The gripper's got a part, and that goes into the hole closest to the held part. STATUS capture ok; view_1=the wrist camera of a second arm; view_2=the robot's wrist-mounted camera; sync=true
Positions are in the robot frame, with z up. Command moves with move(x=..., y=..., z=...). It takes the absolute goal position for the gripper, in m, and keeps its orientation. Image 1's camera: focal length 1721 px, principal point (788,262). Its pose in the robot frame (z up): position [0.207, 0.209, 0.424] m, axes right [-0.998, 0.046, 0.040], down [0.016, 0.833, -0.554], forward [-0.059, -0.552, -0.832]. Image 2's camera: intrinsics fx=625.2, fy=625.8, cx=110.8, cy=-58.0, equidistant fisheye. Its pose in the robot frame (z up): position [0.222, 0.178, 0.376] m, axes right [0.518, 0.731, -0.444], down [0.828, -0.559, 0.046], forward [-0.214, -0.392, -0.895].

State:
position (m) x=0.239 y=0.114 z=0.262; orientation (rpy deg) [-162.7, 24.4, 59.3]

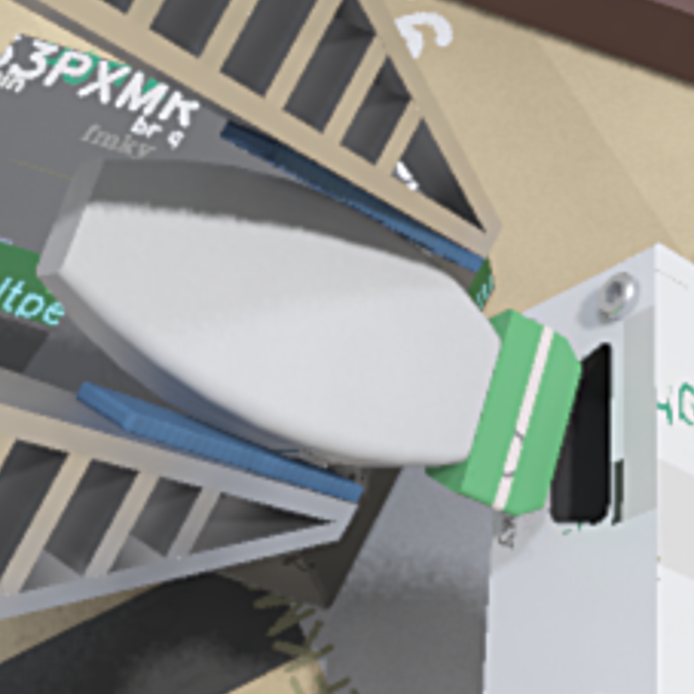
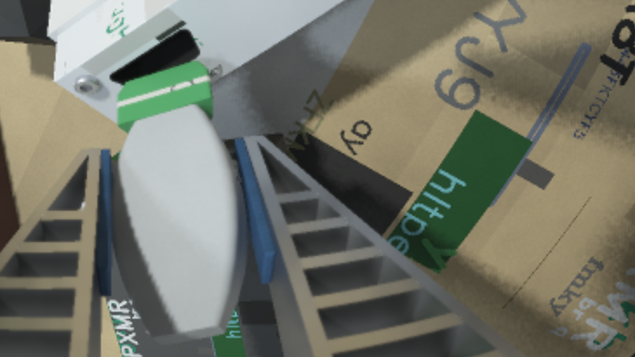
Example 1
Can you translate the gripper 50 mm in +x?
move(x=0.289, y=0.114, z=0.262)
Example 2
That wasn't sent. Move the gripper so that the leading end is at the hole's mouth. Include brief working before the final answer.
Now at x=0.239 y=0.114 z=0.262
Move by x=-0.004 y=0.001 z=0.000
x: 0.239 - 0.004 = 0.235
y: 0.114 + 0.001 = 0.115
z: 0.262 + 0.000 = 0.262
So: move(x=0.235, y=0.115, z=0.262)
